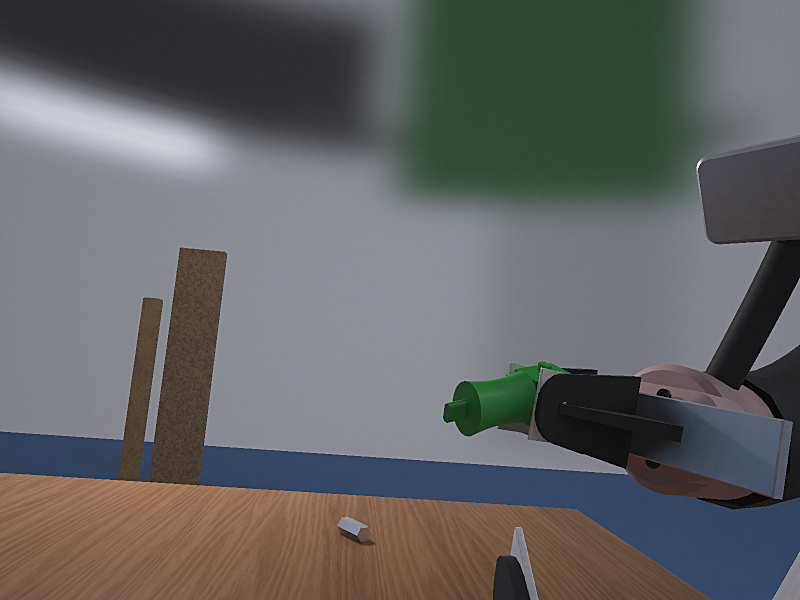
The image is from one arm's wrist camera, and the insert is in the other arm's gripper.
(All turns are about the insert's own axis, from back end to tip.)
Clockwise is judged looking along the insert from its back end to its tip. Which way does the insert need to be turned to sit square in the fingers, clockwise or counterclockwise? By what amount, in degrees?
clockwise, 16 degrees
